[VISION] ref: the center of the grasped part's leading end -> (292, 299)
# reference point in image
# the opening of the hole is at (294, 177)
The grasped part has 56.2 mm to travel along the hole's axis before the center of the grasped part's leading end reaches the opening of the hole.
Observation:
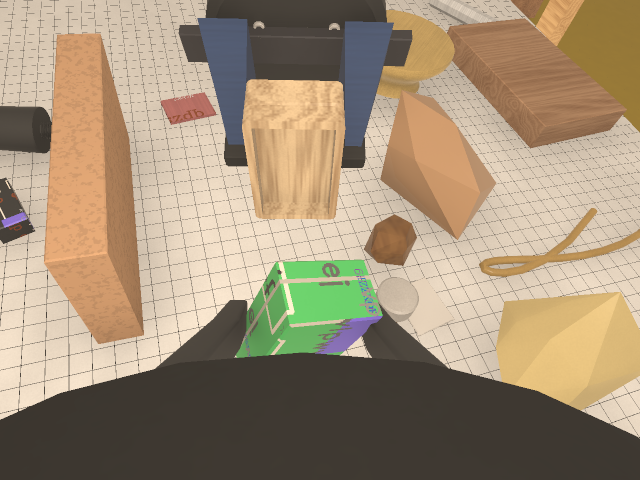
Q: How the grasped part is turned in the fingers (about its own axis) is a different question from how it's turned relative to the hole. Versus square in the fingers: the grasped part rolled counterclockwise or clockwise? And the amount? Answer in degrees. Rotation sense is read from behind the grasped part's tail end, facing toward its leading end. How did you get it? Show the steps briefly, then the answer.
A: Across its leading end, its midline runs from (253, 302) to (328, 297)
Square in the fingers, that would run from (251, 308) to (331, 291)
So it's rolled about 20° clockwise
Answer: Clockwise, 20°
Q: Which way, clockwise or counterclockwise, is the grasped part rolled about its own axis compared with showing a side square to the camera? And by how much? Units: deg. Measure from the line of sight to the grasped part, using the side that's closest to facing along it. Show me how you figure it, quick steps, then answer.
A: Across its leading end, its midline runs from (253, 302) to (328, 297)
Square to the camera, that would run from (252, 309) to (331, 289)
So it's rolled about 25° clockwise
Answer: Clockwise, 25°
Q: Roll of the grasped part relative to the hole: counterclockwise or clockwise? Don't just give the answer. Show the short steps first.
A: Across its leading end, its midline runs from (253, 302) to (328, 297)
Matched to the hole, that would run from (251, 308) to (331, 291)
So it's rolled about 20° clockwise
Answer: Clockwise
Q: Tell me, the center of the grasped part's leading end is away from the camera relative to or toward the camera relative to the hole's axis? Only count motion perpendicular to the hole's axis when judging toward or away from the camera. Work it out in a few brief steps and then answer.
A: Leading end at (292, 299), hole at (294, 177)
Gap along the axis ≈ 56.2 mm
Pushed straight in, it lands at (295, 173)
Its miss has a component of 4.2 px toward the camera
Scale that way ≈ 1.55 px/mm
Offset = 4.2 / 1.55 = 2.7 mm
Answer: Toward
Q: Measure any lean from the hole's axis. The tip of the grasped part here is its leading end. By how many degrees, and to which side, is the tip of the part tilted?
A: 14° to the left
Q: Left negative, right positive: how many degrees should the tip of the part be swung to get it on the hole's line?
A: 14°
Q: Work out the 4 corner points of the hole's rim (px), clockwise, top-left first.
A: (251, 128), (336, 129), (328, 215), (262, 214)
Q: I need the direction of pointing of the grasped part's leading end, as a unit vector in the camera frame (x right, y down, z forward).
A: [-0.25, -0.83, 0.49]
